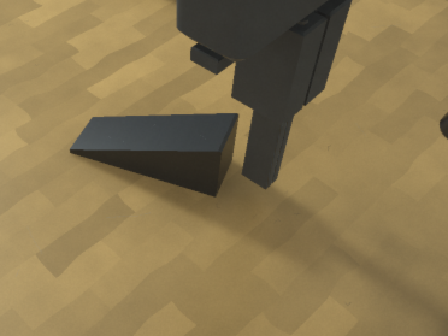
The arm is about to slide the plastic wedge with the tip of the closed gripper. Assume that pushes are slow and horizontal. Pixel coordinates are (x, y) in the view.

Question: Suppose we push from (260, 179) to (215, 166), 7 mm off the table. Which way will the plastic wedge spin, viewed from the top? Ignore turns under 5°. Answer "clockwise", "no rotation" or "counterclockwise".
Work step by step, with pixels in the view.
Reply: In the view, it goes mostly left.
The center of mass is at (171, 147). Projected to the push's height, it's at (170, 153).
The push's line passes through the center of mass.
Pushing left, through the center of mass, slides it with almost no turn.
Answer: no rotation
